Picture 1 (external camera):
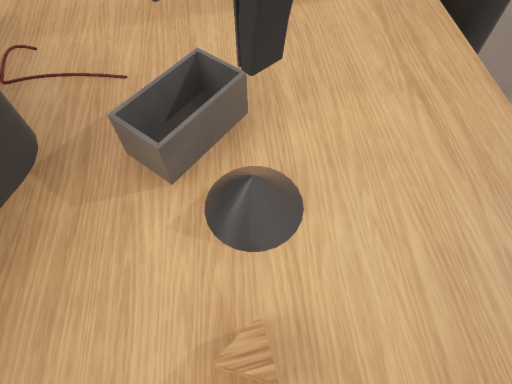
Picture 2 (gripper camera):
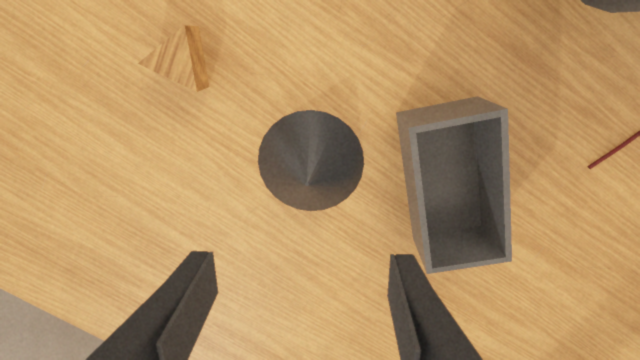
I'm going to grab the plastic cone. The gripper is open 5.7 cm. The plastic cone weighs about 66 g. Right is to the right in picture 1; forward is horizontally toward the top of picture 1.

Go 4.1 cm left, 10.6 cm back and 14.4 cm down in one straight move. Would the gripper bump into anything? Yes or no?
No
